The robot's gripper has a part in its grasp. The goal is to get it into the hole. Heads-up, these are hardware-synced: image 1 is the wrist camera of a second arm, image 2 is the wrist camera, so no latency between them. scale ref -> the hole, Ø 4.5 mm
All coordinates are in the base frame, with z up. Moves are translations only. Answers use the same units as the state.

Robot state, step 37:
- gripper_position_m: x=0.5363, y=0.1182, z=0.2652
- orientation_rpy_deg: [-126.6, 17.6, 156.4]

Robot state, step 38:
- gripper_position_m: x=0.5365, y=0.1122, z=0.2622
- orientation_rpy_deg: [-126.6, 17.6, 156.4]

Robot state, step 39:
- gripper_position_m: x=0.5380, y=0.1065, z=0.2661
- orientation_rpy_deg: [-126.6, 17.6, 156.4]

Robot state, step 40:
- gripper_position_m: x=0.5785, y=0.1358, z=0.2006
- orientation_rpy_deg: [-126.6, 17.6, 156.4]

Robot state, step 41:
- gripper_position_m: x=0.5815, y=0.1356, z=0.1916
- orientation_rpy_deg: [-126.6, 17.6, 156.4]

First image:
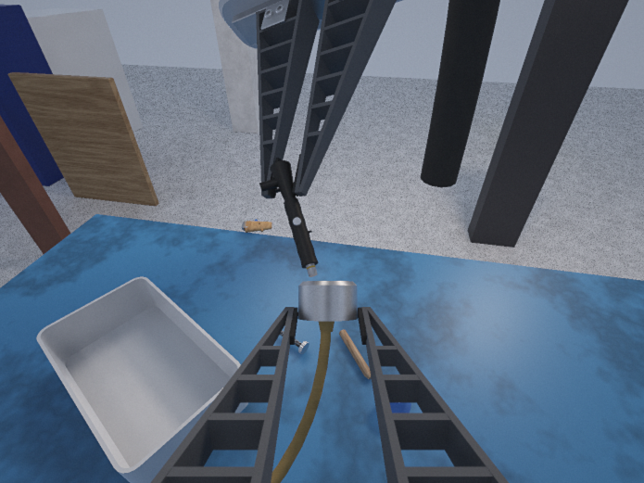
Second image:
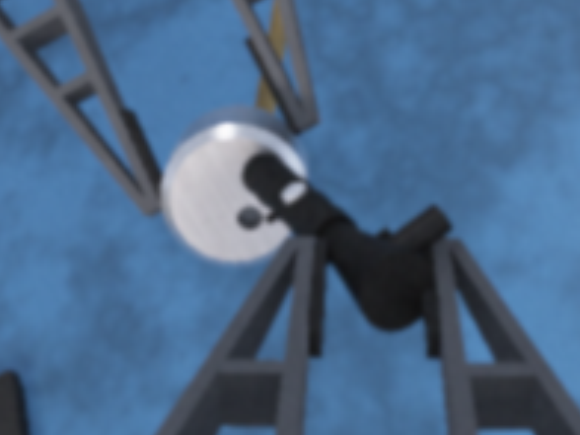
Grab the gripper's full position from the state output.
x=0.5815, y=0.1356, z=0.1916
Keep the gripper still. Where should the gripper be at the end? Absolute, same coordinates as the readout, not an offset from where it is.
x=0.5815, y=0.1356, z=0.1916
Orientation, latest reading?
[-126.6, 17.6, 156.4]
